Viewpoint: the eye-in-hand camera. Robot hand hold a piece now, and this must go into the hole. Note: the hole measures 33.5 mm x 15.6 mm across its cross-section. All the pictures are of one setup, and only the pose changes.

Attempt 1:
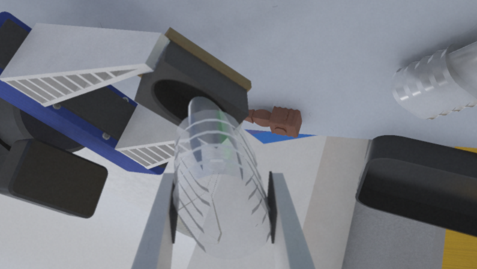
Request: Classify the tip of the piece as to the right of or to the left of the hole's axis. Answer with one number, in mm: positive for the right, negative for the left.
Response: +8.7

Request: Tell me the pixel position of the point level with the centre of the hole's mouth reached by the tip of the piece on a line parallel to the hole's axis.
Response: (213, 125)

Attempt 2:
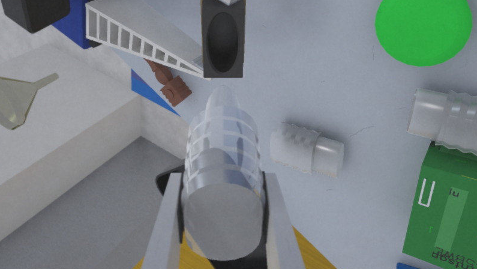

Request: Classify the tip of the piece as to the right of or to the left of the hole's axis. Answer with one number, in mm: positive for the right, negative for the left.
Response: 0.0

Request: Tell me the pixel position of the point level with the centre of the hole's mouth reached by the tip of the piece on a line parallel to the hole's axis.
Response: (223, 45)

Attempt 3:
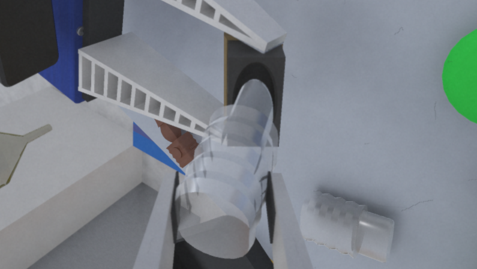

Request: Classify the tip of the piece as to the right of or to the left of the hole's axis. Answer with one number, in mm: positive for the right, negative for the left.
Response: 0.0

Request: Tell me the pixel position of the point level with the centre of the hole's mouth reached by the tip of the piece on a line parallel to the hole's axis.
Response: (254, 104)

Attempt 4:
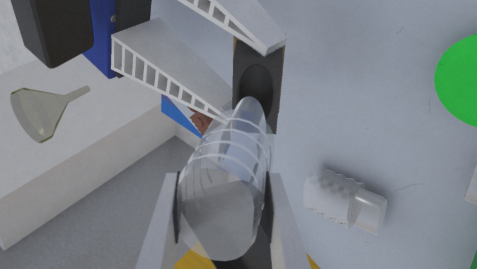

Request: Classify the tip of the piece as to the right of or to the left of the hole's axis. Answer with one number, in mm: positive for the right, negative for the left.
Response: -1.7

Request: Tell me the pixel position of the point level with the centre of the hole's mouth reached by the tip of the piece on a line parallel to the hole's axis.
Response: (252, 92)

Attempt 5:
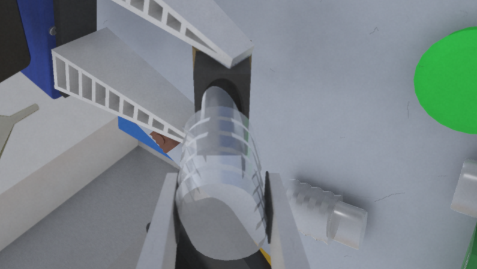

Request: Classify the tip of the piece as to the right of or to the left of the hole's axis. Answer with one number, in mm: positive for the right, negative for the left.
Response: +0.4

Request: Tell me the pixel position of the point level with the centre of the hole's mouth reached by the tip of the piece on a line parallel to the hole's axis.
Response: (223, 116)

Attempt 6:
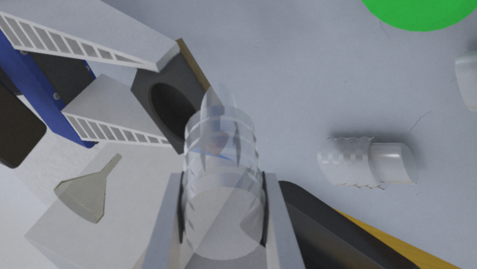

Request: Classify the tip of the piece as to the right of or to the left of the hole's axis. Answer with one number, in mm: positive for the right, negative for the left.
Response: +16.9

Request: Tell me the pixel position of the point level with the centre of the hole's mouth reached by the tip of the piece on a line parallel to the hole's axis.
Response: (219, 95)
